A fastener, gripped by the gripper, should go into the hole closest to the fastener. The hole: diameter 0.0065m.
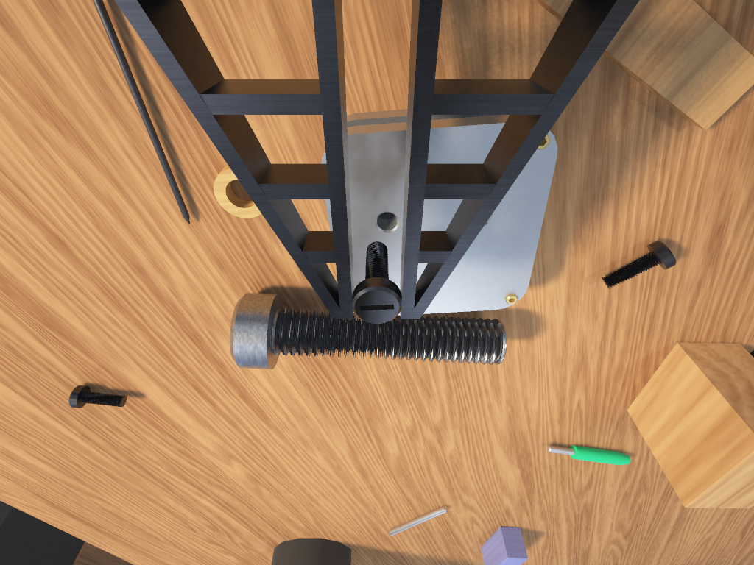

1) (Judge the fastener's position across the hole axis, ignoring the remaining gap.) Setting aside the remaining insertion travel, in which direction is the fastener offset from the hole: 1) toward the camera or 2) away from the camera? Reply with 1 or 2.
1

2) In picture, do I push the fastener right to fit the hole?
Yes

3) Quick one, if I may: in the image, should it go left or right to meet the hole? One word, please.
right

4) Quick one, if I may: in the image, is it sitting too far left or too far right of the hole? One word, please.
left
